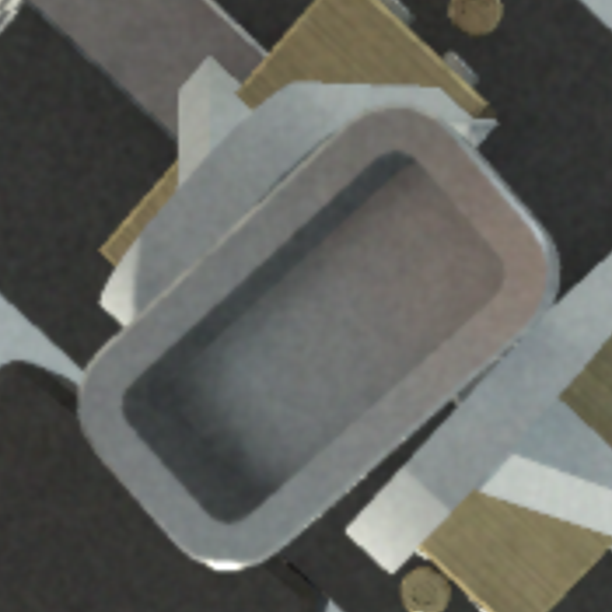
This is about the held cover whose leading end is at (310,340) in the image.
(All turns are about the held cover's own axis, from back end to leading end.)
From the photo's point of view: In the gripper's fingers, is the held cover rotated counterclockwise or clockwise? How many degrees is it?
6.0° clockwise

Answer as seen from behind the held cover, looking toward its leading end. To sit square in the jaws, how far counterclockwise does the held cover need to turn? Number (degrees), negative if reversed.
-6.0

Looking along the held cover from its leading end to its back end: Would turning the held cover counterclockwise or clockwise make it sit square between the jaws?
Counterclockwise

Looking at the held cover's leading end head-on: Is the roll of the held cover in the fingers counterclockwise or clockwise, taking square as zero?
Clockwise
